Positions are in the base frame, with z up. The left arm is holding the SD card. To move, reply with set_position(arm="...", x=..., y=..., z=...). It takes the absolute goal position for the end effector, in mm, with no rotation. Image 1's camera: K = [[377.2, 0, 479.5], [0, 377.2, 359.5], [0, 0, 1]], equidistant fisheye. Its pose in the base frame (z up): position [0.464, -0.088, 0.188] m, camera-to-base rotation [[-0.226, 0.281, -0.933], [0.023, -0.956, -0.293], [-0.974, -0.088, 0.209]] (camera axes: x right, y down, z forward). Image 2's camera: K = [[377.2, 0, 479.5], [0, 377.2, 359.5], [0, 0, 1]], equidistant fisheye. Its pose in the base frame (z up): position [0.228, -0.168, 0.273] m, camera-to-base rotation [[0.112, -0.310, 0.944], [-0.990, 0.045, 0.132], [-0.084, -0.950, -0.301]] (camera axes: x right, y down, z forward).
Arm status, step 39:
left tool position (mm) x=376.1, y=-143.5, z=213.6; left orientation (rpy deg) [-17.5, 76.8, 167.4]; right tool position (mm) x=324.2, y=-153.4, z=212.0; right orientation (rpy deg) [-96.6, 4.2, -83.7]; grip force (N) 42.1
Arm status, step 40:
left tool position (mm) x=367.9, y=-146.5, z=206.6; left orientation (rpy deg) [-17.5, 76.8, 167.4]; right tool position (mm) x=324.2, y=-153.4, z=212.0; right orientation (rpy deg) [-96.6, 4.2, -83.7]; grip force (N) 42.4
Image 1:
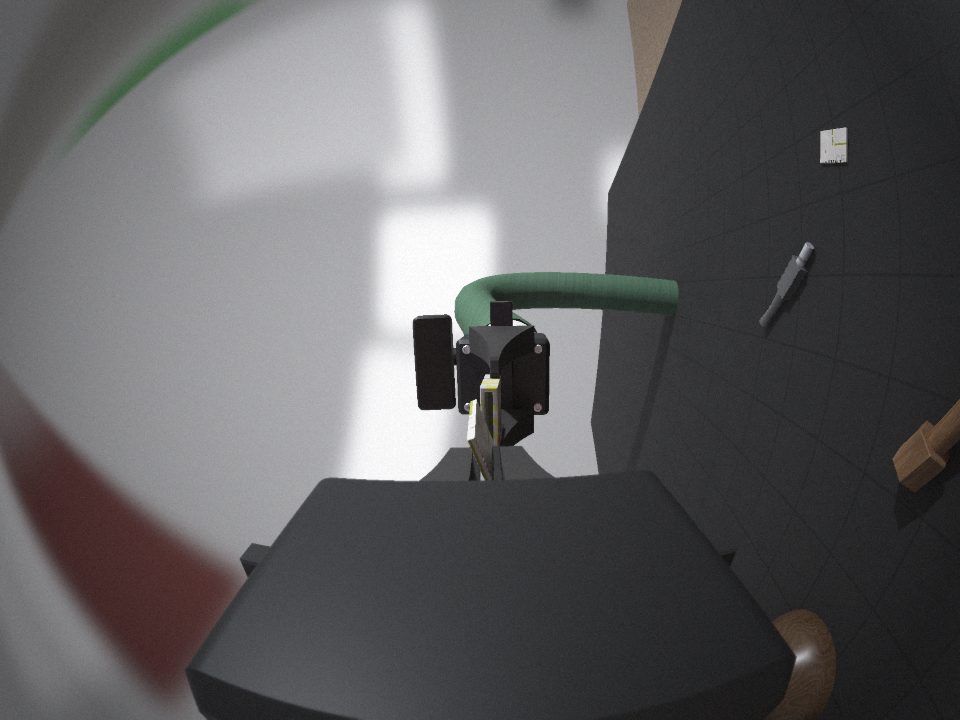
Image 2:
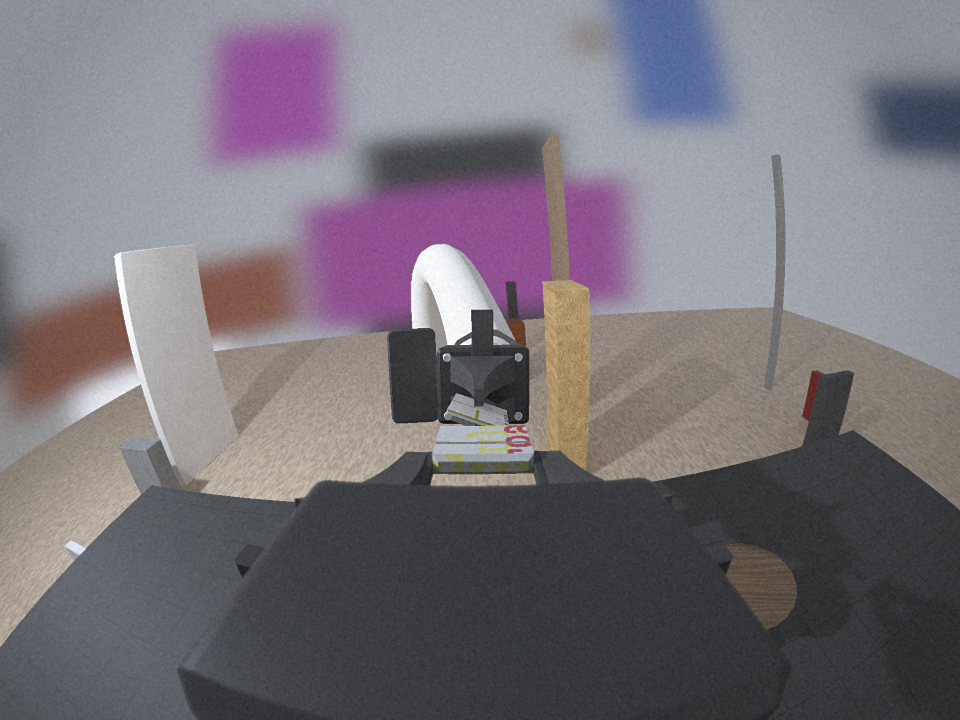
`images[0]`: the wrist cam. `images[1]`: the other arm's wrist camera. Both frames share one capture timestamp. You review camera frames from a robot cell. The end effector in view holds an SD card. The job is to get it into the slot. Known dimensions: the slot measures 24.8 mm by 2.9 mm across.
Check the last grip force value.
42.4 N
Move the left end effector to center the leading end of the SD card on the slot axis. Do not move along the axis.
set_position(arm="left", x=368.1, y=-148.4, z=206.5)
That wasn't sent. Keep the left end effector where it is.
set_position(arm="left", x=367.9, y=-146.5, z=206.6)
